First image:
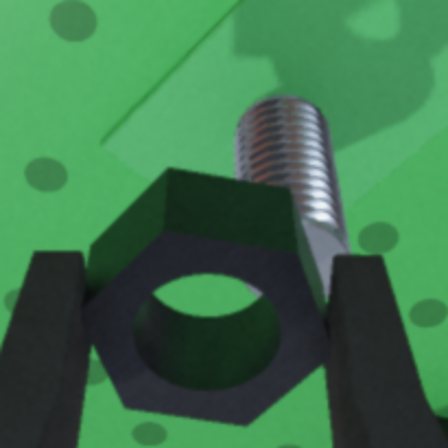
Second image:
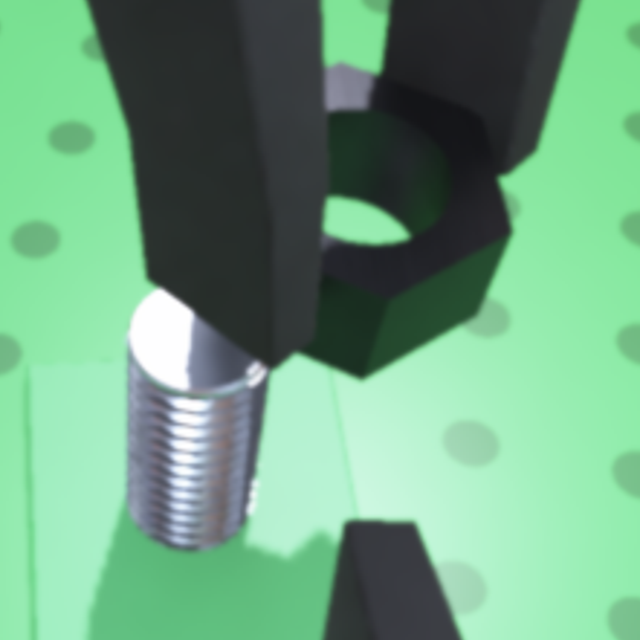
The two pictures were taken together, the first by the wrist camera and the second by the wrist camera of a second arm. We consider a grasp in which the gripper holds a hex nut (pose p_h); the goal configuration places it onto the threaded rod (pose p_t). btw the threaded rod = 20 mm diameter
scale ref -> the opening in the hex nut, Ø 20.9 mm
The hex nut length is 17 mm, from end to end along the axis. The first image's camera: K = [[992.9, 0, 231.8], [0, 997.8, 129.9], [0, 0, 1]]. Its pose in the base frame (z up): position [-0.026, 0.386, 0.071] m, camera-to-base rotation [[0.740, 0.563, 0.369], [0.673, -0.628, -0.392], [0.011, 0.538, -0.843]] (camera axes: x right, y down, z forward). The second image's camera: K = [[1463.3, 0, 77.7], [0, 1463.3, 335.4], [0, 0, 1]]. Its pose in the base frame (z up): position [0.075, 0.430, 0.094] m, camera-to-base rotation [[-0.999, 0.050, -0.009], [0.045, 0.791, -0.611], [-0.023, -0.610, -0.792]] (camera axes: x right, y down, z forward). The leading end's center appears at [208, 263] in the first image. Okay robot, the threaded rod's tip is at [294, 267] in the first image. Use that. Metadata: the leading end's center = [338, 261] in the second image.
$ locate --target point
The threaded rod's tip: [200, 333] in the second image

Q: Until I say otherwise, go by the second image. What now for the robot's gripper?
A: Swing the hex nut's tail end 3° left and 3° farther from the camera, pivoting on its leading end. Move the hex nut 16.4 mm left and 6.2 mm closer to the camera. Then push it straight on.
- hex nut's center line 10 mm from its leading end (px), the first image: [207, 303]
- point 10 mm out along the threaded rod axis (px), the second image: [204, 285]
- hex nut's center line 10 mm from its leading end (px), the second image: [352, 211]
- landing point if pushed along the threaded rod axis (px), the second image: [329, 312]
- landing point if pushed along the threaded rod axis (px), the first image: [208, 221]
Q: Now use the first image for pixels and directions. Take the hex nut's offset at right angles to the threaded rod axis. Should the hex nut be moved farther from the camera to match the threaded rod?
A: Yes
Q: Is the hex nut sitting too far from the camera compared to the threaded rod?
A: No
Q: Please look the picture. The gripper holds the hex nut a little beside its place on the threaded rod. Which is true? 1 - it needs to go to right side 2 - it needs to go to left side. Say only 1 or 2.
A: 1
